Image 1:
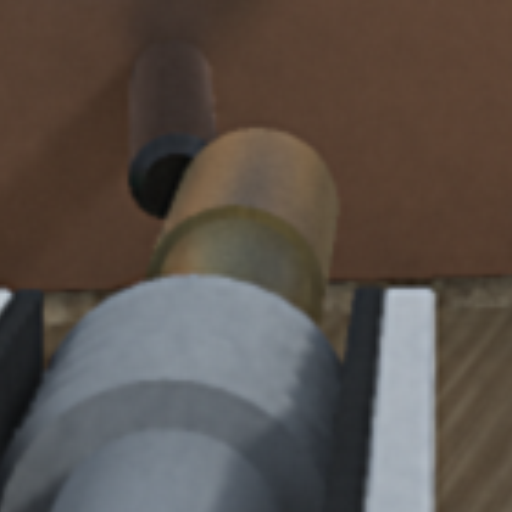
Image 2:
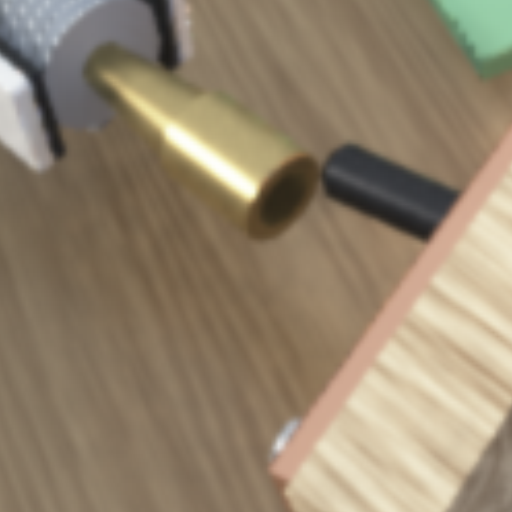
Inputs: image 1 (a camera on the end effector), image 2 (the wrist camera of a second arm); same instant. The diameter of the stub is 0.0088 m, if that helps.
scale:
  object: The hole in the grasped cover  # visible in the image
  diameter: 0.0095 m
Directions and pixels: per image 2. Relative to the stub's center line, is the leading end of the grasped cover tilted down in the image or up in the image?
Down
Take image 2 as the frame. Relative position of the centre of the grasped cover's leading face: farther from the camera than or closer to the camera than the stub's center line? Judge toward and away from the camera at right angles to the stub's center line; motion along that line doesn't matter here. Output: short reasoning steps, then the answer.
Image 2: leading end at (284, 198), stub at (332, 167)
Image 1: leading end at (258, 205), stub at (175, 183)
Let g be the gap along the axis, d the offset away from image 2's camera, and s the offset downward in image 2
s ≈ 7.2 mm
In image 2 it looks 4.5 mm out along the axis: 0.9 g - 0.43 d + 0.01 s = 4.5
In image 1 it looks 2.8 mm out along the axis: 0.41 g + 0.77 d + 0.49 s = 2.8
Solving: g = 3.6 mm, d = -2.8 mm
=> Closer
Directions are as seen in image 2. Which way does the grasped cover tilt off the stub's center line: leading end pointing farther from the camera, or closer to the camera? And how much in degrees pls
Closer, 3 deg
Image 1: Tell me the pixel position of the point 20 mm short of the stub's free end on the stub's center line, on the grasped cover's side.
(179, 285)
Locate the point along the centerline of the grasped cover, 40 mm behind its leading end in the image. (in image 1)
(194, 439)
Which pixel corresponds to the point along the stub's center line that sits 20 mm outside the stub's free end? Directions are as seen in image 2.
(222, 116)
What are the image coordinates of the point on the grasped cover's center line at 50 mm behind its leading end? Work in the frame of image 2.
(58, 31)
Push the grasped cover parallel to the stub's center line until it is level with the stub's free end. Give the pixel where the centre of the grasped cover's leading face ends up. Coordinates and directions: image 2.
(304, 208)
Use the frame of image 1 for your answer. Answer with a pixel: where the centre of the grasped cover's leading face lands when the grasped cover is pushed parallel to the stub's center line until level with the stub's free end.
(255, 189)
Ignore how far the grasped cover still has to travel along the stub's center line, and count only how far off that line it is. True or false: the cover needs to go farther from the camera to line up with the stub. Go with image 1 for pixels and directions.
False
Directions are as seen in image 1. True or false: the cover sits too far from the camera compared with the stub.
True
